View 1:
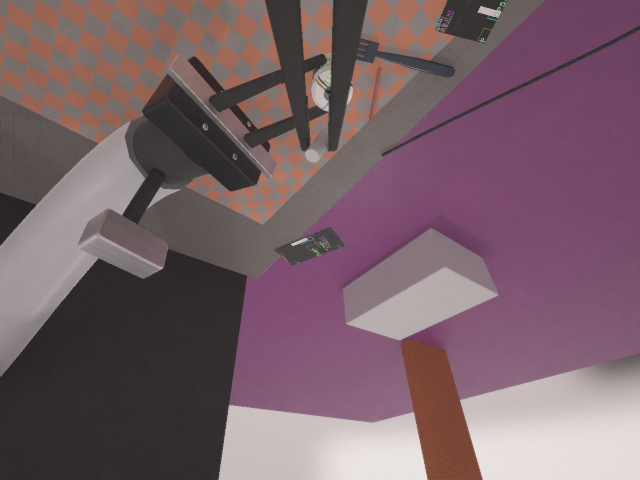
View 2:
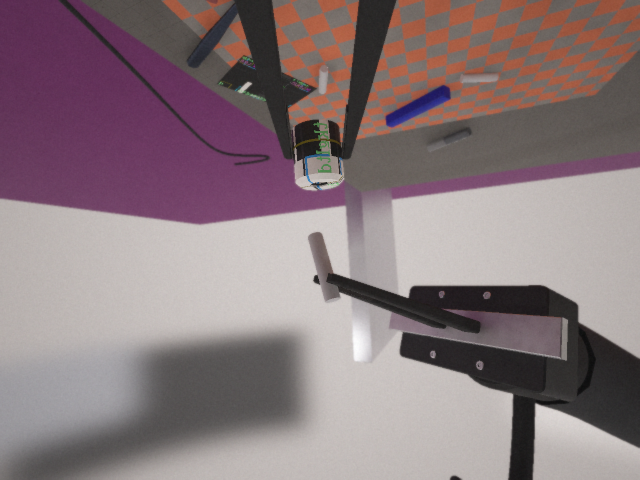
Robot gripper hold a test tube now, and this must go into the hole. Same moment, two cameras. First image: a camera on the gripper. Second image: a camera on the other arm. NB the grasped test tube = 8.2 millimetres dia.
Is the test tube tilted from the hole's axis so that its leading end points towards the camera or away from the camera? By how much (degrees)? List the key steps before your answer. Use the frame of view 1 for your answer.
Leading end at x=333, y=124
30 mm back along its center line: x=316, y=149
If it were straight, that would be at x=334, y=151
The difference has a component of 1.4 px towards the camera
At about 1.59 px/mm, that's 1.4 / 1.59 = 0.9 mm
Its rear end leans asin(0.9 / 30) = 2° that way, so its leading end points away from the camera
=> Away, 2°
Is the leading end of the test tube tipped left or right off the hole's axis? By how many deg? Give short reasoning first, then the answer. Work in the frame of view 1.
Leading end at x=333, y=124
30 mm back along its center line: x=316, y=149
If it were straight, that would be at x=334, y=151
The difference has a component of 18.5 px left
At about 1.82 px/mm, that's 18.5 / 1.82 = 10.2 mm
Its rear end leans asin(10.2 / 30) = 20° that way, so its leading end points right
=> Right, 20°
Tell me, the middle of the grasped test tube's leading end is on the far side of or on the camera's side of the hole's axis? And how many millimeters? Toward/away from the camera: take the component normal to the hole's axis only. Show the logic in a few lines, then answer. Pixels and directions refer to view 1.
View 1: leading end at x=333, y=124, hole at x=331, y=94
View 2: leading end at x=314, y=235, hole at x=319, y=184
Let g be the gap along the axis, d the offset away from view 1's camera, and s the offset to the right in view 1
s ≈ 0.1 mm
In view 1 it looks 16.6 mm out along the axis: 0.4 g + 0.91 d = 16.6
In view 2 it looks 26.4 mm out along the axis: 0.96 g - 0.12 d + 0.24 s = 26.4
Solving: g = 28.2 mm, d = 5.8 mm
=> Far side, 5.8 mm
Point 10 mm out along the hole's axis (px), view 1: x=332, y=101
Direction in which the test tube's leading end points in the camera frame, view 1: [0.34, -0.70, 0.62]
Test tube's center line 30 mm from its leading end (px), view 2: x=329, y=288
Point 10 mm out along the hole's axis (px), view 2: x=321, y=202
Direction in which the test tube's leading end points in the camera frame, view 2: [-0.25, -0.89, 0.38]
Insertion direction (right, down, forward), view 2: [-0.09, -0.99, 0.10]
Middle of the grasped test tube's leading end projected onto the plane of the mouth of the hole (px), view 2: x=310, y=184
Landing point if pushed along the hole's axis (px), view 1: x=332, y=102
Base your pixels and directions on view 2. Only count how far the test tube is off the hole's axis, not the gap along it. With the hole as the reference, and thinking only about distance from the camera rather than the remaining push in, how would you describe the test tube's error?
Closer to the camera than the target
